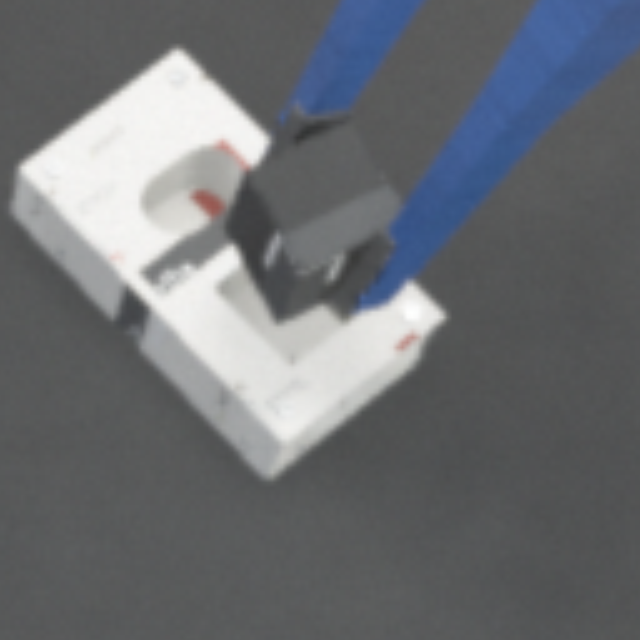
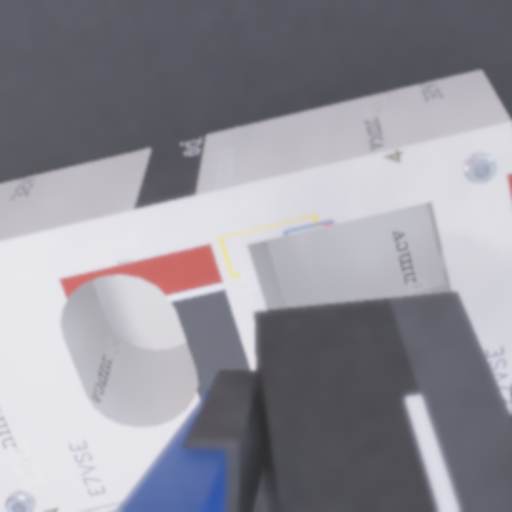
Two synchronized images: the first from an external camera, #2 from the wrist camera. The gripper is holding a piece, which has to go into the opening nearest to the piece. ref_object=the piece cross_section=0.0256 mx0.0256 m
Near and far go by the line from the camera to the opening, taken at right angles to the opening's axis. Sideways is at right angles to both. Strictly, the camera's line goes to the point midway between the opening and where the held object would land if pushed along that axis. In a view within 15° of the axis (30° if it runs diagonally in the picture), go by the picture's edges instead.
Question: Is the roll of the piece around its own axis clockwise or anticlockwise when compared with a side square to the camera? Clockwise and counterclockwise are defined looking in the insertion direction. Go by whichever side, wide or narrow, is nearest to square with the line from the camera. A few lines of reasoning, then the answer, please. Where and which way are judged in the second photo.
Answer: Across its leading end, its midline runs from (261, 383) to (441, 363)
Square to the camera, that would run from (264, 397) to (441, 349)
So it's rolled about 12° clockwise
So: Clockwise
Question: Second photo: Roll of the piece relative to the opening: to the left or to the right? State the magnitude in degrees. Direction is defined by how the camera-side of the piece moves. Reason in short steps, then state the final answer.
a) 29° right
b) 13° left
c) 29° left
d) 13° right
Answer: Across its leading end, its midline runs from (261, 383) to (441, 363)
Matched to the opening, that would run from (264, 398) to (440, 347)
So it's rolled about 13° to the right
So: d
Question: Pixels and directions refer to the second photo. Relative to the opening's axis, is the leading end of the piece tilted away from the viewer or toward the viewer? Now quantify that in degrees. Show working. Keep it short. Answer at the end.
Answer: If it were straight, the piece would be seen about 39° from end-on
It's seen about 46° from end-on
Its tail end leans 46 - 39 = 7° away from the viewer, so its leading end points toward the viewer
So: 7° toward
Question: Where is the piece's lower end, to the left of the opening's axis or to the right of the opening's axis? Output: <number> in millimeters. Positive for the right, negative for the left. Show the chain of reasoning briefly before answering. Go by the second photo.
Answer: Leading end at (353, 373), opening at (359, 301)
Gap along the axis ≈ 15.0 mm
Pushed straight in, it lands at (345, 305)
Its miss has a component of 14.7 px to the left
Scale that way ≈ 6.91 px/mm
Offset = 14.7 / 6.91 = 2.1 mm
So: -2.1
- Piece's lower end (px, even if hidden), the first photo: (300, 253)
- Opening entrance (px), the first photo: (293, 293)
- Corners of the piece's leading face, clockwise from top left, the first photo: (227, 232), (322, 185), (373, 275), (278, 323)
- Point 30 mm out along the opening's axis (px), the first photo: (322, 225)
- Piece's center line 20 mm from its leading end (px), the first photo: (315, 220)
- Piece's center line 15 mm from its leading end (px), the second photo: (377, 468)
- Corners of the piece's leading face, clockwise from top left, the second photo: (260, 311), (448, 292), (436, 428), (263, 449)
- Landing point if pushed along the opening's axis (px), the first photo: (286, 287)
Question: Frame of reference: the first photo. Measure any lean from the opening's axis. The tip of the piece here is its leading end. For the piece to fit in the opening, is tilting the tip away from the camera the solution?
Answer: No
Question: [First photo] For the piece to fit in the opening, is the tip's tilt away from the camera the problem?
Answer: Yes
